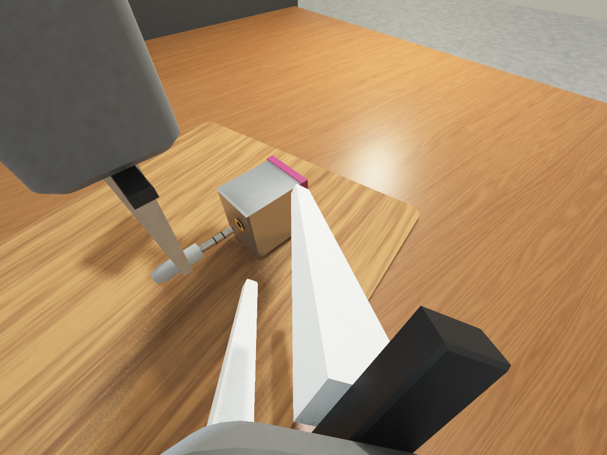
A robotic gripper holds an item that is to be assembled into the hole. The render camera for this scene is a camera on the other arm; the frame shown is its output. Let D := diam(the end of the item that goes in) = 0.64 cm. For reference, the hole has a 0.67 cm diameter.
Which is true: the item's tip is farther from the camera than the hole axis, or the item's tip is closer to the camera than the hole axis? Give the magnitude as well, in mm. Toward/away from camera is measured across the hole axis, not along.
Can't tell exactly from this view: probably between 5 mm closer and 9 mm farther. I'd look again from closer, or from another side.
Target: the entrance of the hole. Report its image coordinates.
(239, 224)
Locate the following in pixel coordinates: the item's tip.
(232, 229)
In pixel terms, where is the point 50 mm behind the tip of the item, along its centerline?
(175, 265)
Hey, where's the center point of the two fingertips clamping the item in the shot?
(182, 264)
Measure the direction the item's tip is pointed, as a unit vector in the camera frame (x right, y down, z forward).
[0.74, -0.53, 0.41]
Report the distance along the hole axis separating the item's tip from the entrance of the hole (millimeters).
6 mm
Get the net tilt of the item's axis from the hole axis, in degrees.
0°
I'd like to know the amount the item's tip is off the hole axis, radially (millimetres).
0 mm
